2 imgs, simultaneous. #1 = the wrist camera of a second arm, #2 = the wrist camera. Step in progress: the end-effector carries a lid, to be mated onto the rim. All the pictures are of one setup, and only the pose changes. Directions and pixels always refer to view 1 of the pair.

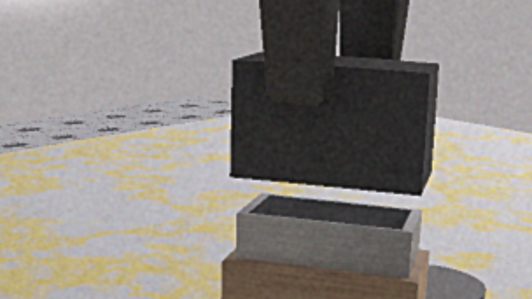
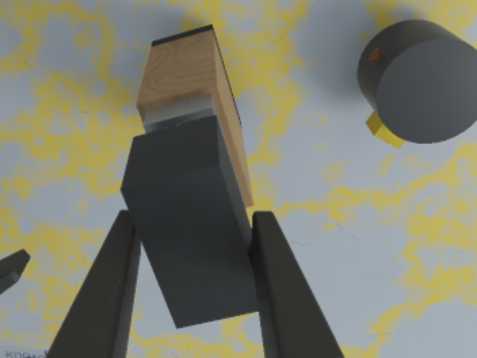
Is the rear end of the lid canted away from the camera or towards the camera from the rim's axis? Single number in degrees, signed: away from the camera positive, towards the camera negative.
0

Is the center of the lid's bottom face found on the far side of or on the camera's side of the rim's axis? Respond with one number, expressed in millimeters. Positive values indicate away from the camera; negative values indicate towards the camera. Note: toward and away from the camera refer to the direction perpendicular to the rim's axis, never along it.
0.0

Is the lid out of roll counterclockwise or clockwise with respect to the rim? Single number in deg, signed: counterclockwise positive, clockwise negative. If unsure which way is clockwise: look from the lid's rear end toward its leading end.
0

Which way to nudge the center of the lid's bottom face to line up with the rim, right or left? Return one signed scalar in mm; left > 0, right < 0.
0.0

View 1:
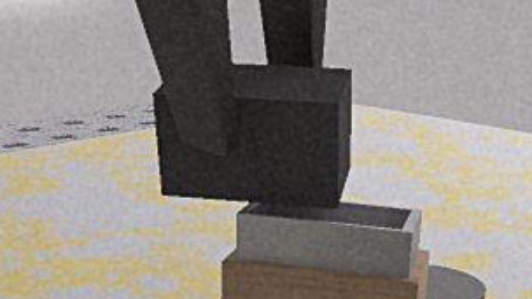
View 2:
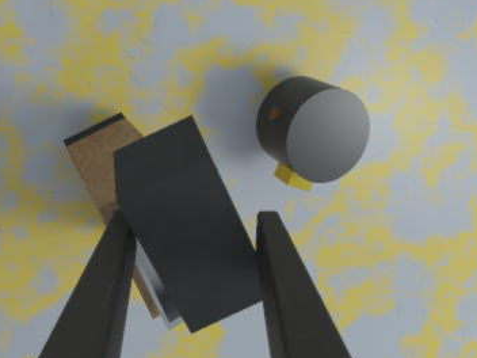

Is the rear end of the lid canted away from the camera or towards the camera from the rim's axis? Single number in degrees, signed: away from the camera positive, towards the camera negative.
-13

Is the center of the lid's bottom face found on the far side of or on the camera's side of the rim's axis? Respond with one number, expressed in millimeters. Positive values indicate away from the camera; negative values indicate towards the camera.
18.5

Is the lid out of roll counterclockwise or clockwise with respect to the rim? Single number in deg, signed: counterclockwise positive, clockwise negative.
4

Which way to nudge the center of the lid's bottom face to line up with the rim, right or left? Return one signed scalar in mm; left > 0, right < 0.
-22.9

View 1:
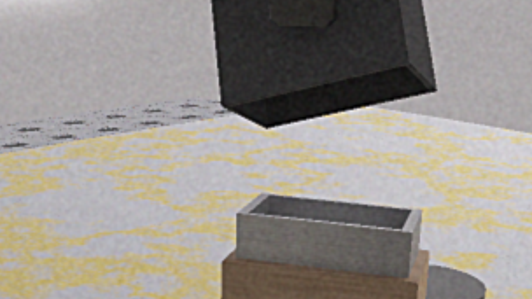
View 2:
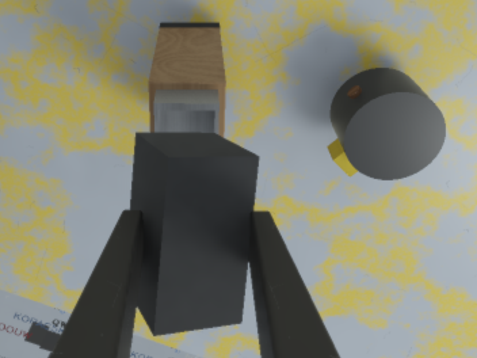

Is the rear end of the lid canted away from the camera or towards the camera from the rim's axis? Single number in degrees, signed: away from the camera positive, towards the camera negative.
26

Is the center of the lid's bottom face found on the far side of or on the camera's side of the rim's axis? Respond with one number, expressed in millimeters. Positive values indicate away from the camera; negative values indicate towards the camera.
-5.3

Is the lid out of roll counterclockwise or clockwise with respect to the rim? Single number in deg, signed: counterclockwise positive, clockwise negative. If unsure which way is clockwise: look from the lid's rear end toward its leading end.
-8

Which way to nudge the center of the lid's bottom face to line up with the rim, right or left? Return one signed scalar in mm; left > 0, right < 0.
-1.9

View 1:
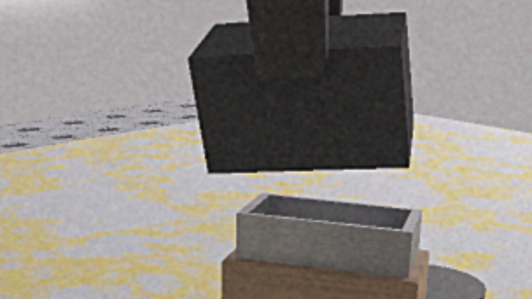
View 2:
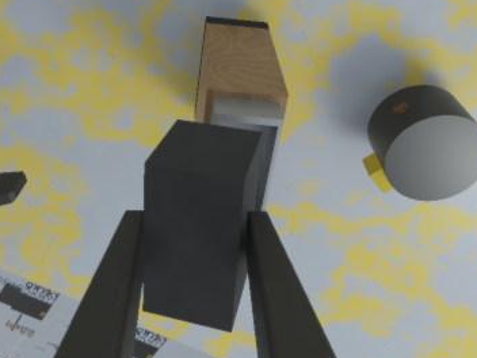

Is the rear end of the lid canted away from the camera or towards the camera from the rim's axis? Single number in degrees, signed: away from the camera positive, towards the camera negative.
-14

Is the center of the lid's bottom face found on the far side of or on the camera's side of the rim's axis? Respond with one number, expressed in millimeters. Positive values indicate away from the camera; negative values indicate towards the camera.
-9.8

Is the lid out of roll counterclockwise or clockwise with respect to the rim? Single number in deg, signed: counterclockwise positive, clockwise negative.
4

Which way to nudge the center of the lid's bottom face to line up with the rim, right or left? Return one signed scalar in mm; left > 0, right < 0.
-6.0
